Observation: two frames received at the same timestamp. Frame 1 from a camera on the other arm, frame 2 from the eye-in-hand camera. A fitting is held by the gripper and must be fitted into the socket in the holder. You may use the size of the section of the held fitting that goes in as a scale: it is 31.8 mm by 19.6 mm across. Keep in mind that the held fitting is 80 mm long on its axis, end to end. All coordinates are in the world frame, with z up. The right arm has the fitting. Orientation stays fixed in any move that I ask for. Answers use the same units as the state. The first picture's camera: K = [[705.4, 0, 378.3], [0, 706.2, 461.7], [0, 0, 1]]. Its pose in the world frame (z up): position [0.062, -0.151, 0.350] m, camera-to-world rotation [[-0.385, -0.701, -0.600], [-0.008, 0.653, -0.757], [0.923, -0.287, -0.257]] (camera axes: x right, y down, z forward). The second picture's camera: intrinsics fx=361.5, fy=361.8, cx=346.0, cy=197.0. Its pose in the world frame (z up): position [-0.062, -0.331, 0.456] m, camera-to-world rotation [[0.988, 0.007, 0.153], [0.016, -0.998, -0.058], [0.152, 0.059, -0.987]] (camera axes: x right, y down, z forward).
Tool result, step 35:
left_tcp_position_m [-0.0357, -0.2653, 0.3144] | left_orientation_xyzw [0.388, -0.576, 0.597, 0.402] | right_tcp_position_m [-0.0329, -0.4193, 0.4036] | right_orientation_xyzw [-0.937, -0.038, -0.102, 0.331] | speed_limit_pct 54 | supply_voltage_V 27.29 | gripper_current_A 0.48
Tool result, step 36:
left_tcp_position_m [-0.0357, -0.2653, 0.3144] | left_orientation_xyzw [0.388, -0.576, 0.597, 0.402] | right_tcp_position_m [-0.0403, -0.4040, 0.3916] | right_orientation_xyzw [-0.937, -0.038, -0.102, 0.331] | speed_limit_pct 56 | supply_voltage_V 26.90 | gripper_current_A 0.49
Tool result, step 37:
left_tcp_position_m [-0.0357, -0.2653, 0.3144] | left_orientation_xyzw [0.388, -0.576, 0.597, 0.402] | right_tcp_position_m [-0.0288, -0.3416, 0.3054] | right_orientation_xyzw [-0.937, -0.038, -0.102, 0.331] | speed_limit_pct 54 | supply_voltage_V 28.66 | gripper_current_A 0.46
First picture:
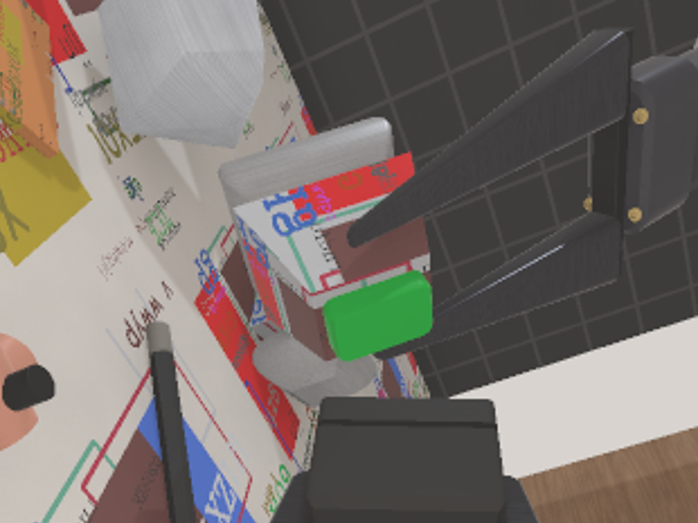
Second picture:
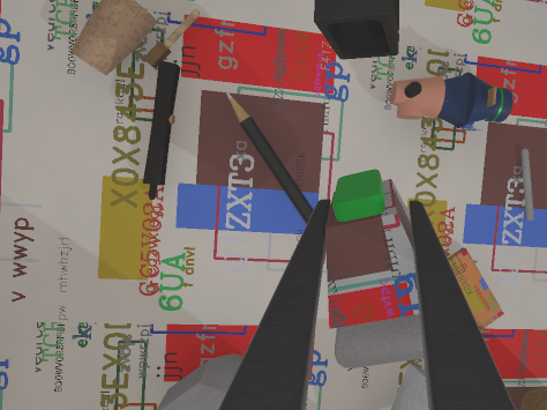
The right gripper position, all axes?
[-0.0288, -0.3416, 0.3054]
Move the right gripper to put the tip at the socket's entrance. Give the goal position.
[-0.0293, -0.2855, 0.3106]
